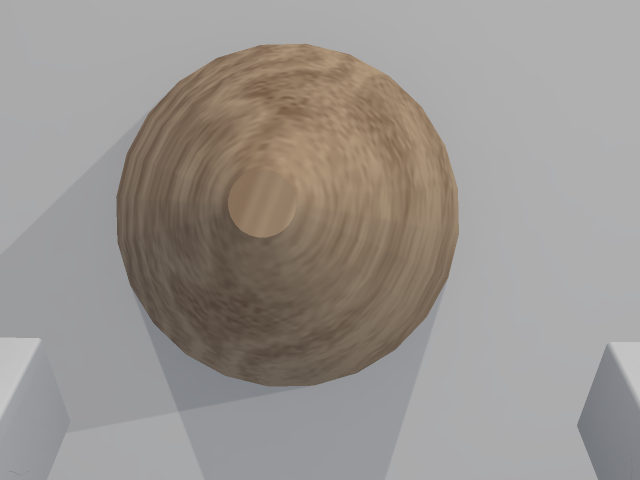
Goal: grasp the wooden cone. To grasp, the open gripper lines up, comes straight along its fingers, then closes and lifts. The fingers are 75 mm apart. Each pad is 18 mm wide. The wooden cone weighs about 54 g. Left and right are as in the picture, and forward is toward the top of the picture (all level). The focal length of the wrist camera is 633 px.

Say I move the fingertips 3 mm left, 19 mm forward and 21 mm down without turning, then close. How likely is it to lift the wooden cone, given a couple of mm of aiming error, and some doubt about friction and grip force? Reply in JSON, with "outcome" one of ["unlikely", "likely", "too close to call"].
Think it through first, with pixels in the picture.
Open fingertips: [90, 242] and [521, 245]
Their height above the table: 27 mm
Way in: clear.
The fingers overlap it by 19 mm from their tips.
They meet a corner or a slope.
That's too steep for friction to hold.
Answer: {"outcome": "unlikely"}

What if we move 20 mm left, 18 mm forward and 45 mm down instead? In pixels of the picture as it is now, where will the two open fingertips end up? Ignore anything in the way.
[52, 247] and [406, 249]

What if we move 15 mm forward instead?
[56, 277] and [591, 280]
